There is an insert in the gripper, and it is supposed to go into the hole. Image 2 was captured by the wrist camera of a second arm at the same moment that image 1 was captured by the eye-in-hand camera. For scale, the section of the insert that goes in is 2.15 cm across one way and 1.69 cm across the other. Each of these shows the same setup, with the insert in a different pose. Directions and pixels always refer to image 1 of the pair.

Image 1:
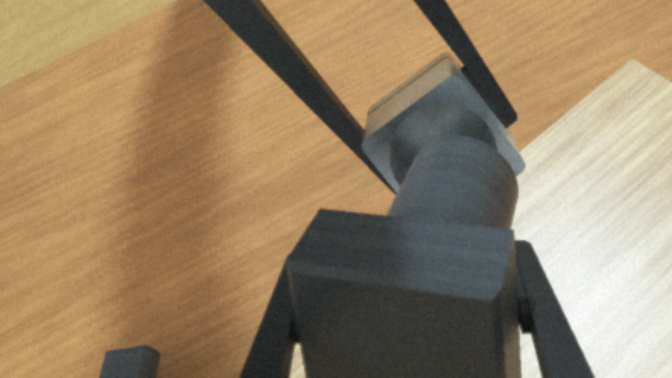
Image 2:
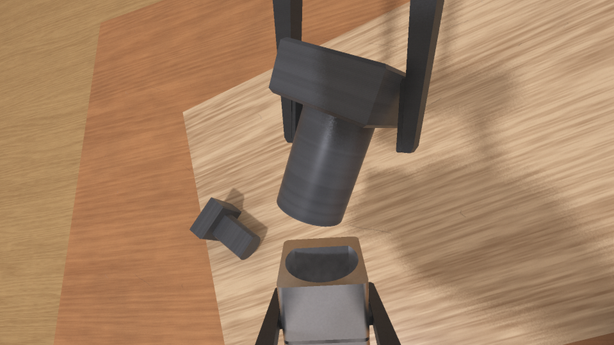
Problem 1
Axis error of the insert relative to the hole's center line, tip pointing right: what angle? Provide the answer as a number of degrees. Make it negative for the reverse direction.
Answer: +18
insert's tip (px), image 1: [463, 184]

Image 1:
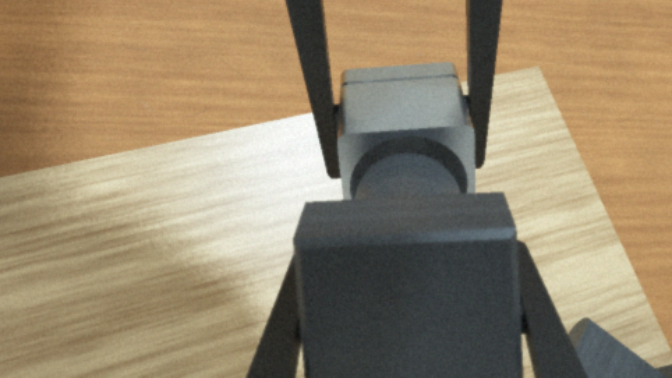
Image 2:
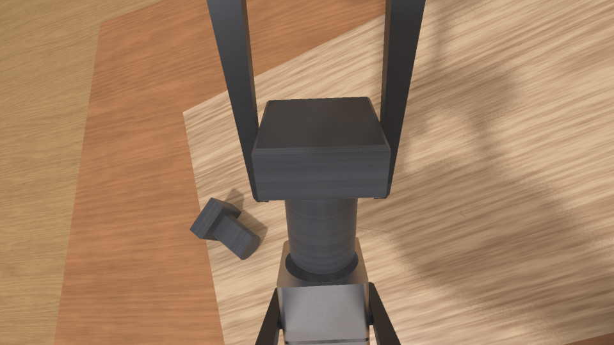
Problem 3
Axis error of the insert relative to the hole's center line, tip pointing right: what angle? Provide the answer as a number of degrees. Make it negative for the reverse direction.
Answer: +2
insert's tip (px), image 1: [408, 205]

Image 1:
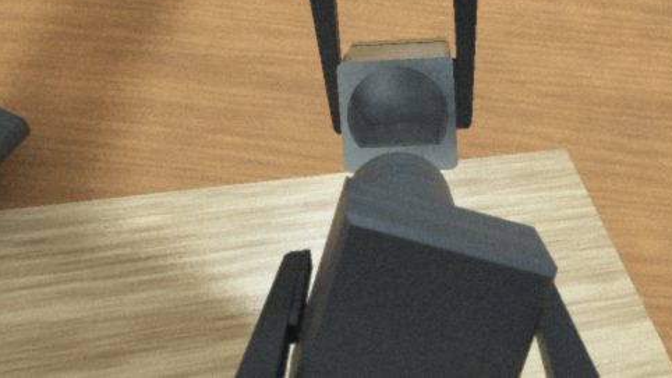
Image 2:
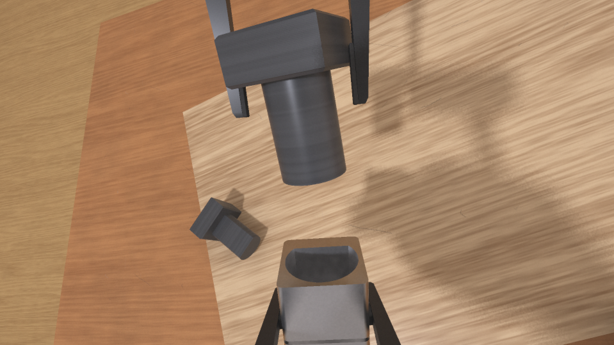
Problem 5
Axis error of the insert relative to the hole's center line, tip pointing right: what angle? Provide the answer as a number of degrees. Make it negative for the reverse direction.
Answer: -6
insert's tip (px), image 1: [397, 203]

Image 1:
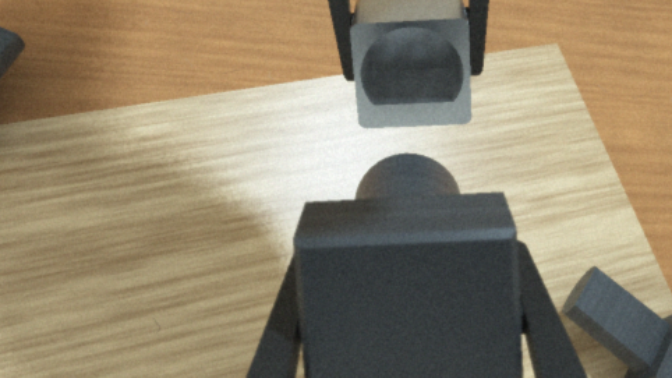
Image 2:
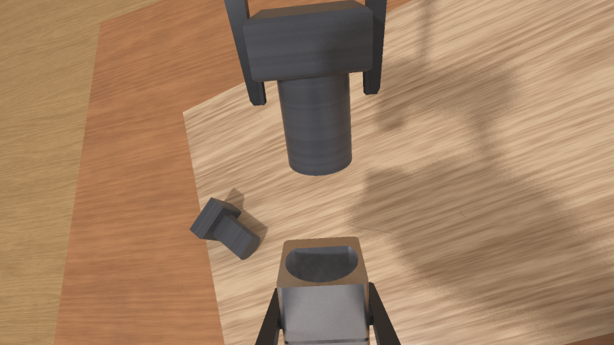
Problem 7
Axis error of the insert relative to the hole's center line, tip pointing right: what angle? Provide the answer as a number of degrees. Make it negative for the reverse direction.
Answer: 0
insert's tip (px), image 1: [408, 205]

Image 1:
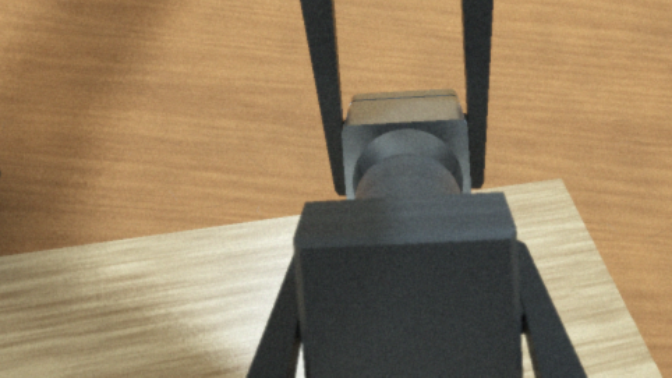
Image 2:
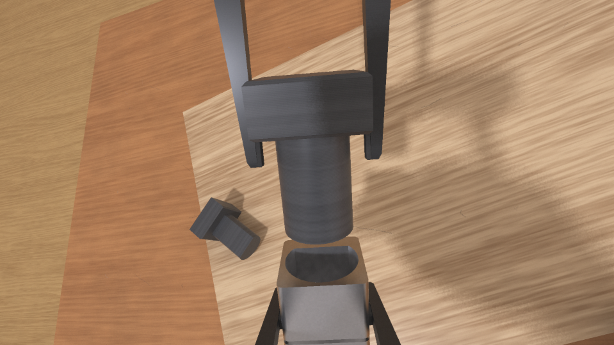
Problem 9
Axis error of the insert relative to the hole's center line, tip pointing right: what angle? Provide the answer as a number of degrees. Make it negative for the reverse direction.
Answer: 0
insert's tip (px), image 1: [408, 205]
